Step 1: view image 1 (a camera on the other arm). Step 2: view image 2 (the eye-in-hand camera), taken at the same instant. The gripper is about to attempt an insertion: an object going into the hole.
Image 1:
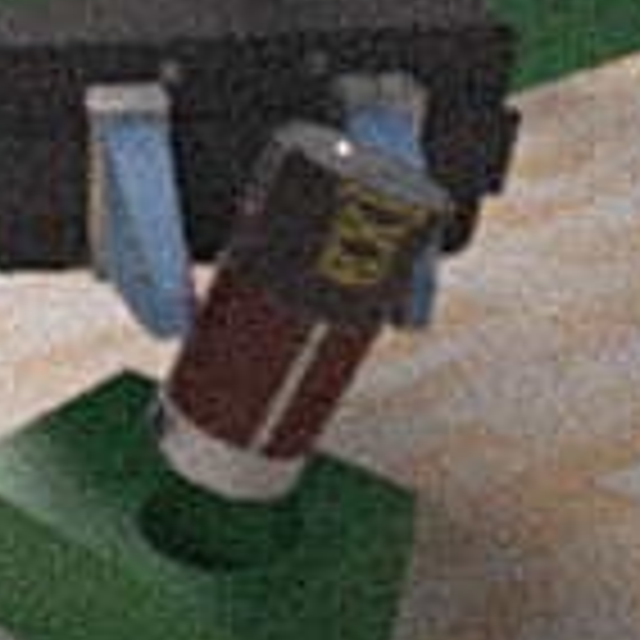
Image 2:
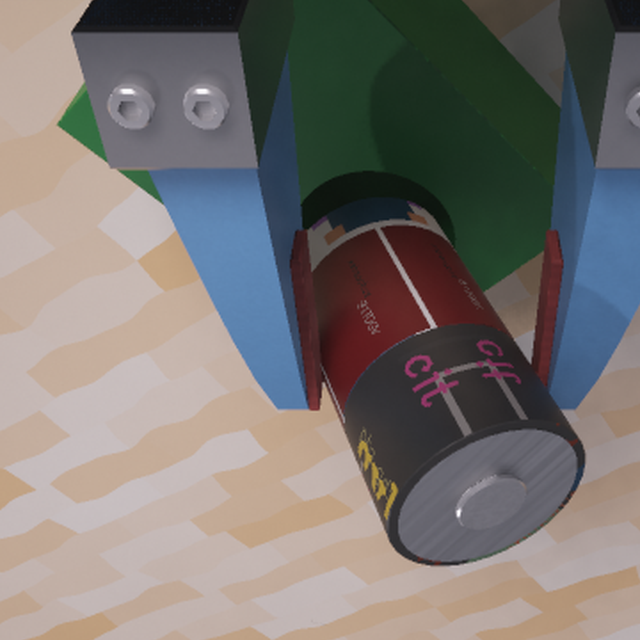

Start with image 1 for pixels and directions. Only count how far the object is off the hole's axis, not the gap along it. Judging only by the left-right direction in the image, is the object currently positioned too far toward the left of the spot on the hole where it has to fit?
Yes

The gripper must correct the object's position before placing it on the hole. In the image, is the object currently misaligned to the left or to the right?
To the left

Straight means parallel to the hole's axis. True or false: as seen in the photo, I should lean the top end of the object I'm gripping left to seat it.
True

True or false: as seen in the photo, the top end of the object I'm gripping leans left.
False

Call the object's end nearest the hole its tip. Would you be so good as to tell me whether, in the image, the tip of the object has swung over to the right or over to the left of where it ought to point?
It has swung 22° over to the left.

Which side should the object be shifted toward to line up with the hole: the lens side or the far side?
the lens side

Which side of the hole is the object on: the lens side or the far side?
the far side
